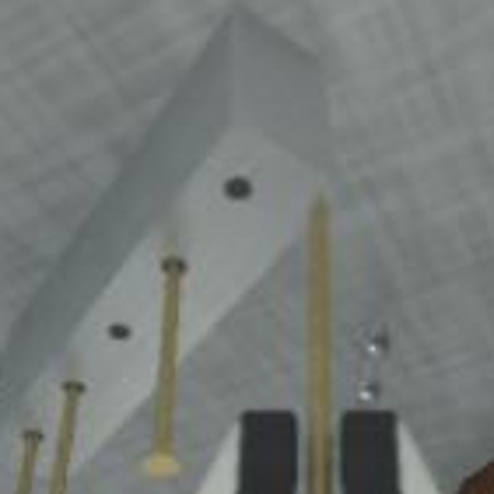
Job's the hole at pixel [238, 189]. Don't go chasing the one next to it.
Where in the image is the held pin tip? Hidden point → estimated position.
[318, 191]

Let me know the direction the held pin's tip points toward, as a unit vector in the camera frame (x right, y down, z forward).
[0.00, -0.79, 0.61]

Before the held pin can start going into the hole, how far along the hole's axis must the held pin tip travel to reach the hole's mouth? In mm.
12.3 mm

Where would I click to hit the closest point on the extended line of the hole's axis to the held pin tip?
[238, 234]

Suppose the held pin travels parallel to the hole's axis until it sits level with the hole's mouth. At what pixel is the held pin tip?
[314, 146]

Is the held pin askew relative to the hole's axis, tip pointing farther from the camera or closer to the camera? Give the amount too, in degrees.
0°

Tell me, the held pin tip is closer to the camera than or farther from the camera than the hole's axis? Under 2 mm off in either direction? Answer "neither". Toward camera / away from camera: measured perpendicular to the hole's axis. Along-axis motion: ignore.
Closer

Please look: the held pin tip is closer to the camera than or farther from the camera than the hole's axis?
Closer

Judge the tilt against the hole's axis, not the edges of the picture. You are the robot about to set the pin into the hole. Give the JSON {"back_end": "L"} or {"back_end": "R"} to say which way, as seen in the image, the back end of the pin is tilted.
{"back_end": "L"}

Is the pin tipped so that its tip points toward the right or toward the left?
Its tip points toward the right.
